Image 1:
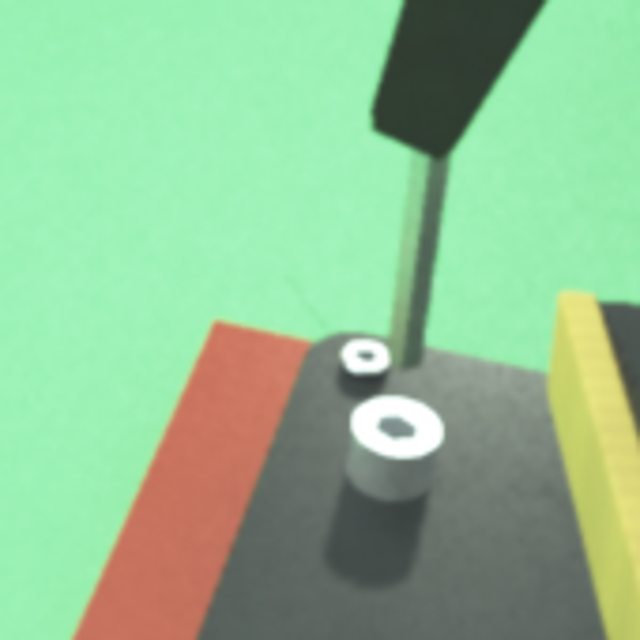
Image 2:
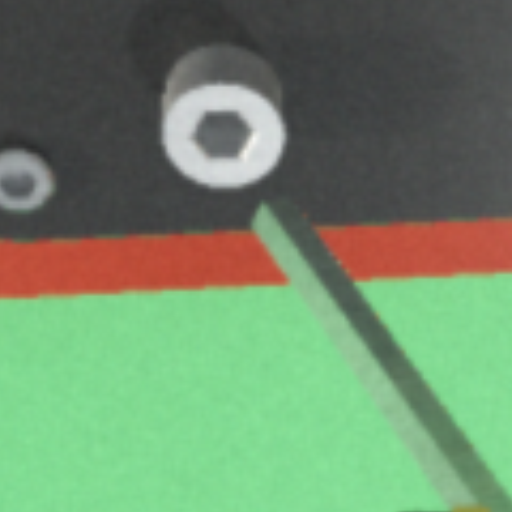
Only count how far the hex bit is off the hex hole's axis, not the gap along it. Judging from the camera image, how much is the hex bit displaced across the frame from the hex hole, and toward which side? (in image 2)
3.1 mm toward the right
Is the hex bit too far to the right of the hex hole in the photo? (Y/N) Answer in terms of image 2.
Y
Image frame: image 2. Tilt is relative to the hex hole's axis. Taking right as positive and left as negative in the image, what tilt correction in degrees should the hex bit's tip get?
19.1°
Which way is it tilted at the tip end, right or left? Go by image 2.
left
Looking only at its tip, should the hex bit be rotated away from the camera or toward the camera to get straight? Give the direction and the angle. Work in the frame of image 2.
Toward the camera, 2.3°
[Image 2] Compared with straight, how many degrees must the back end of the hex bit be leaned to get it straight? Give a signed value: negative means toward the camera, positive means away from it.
+2.3°
